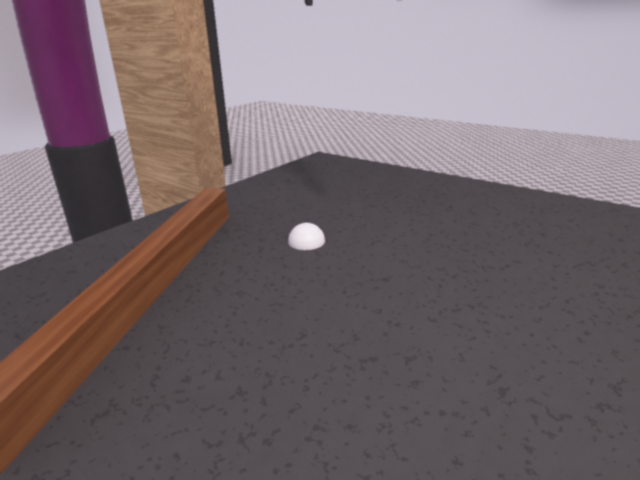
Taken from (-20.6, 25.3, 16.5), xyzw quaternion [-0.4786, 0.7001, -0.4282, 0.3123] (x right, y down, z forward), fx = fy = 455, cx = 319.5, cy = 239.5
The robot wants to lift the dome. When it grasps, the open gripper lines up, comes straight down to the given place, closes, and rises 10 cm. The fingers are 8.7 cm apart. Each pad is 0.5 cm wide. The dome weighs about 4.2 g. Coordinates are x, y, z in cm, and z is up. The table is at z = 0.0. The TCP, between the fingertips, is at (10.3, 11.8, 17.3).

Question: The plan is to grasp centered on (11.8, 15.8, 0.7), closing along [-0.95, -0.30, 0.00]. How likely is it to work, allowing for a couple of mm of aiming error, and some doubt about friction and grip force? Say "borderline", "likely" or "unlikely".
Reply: unlikely
